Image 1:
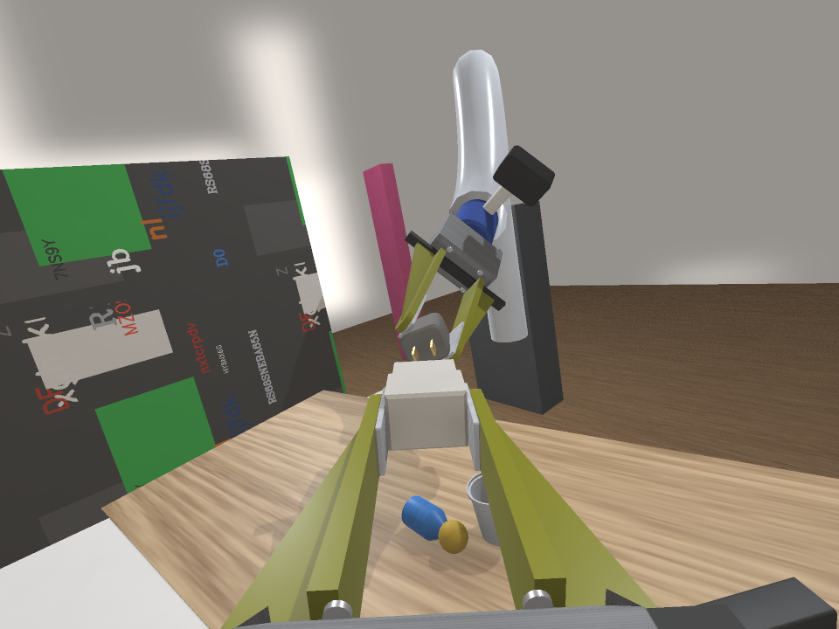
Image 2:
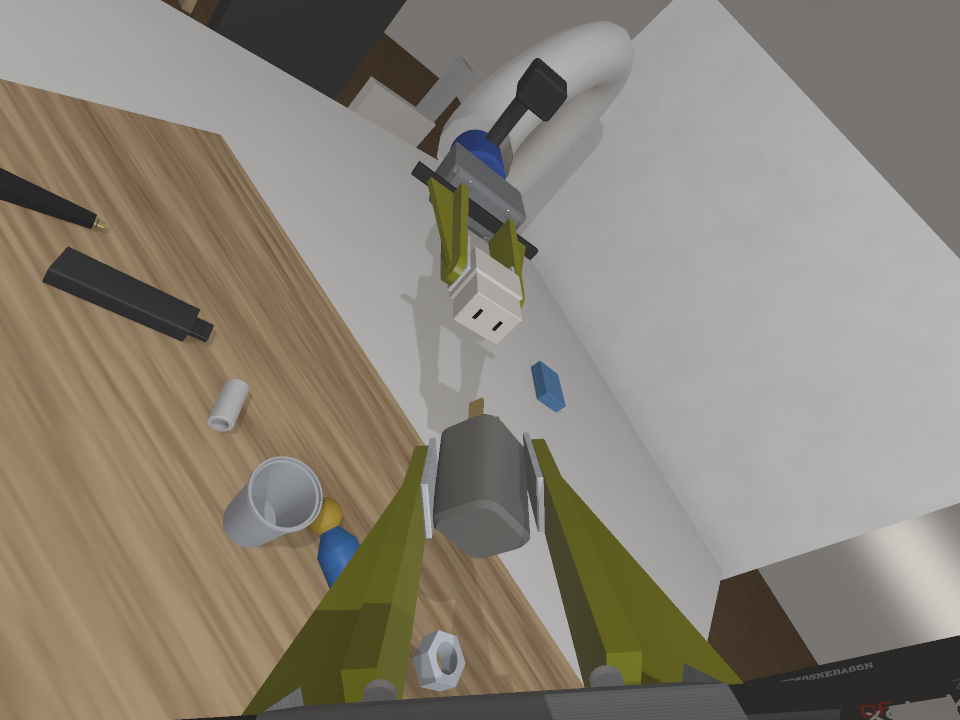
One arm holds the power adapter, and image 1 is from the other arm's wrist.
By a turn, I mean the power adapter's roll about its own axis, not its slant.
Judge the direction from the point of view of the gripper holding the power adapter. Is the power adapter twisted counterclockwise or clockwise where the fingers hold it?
counterclockwise

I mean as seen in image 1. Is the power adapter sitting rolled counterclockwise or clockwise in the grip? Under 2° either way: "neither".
clockwise

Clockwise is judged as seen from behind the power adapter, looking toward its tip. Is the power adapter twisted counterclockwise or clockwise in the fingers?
counterclockwise

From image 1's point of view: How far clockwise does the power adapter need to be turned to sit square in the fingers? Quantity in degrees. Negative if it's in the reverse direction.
-30

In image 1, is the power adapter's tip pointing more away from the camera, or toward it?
toward
